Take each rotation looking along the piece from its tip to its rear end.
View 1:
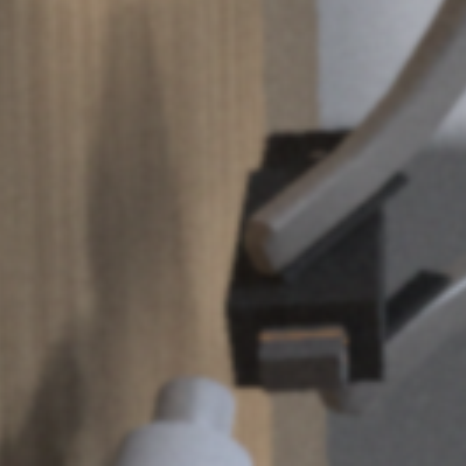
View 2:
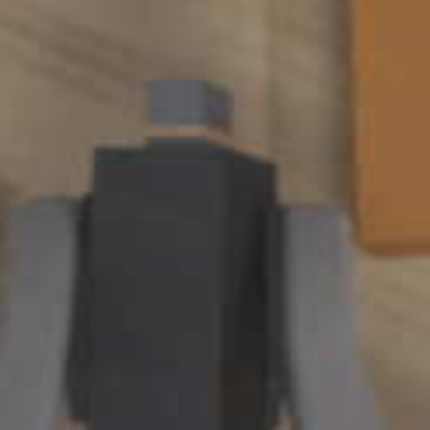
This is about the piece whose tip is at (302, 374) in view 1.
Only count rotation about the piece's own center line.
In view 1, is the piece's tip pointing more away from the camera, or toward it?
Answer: Toward

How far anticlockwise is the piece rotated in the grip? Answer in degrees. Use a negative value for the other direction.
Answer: -17

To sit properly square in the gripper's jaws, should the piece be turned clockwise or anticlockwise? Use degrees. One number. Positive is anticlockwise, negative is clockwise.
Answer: 17
